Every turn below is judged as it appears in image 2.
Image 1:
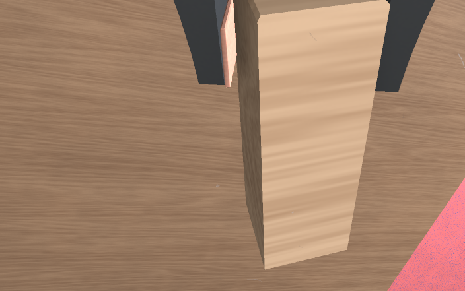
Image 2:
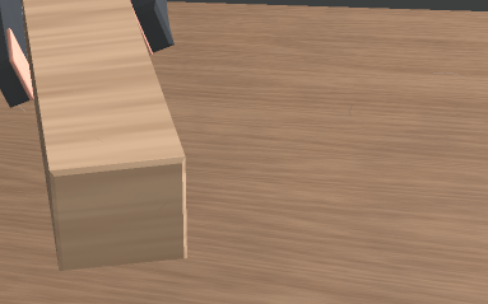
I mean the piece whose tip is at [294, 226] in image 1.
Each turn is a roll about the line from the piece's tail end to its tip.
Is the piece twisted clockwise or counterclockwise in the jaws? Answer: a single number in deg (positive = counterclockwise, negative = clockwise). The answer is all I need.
-18.0
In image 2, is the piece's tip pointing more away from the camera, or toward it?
Toward
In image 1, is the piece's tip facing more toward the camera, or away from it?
Away
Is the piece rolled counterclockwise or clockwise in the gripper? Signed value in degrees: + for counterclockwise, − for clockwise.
-18.0
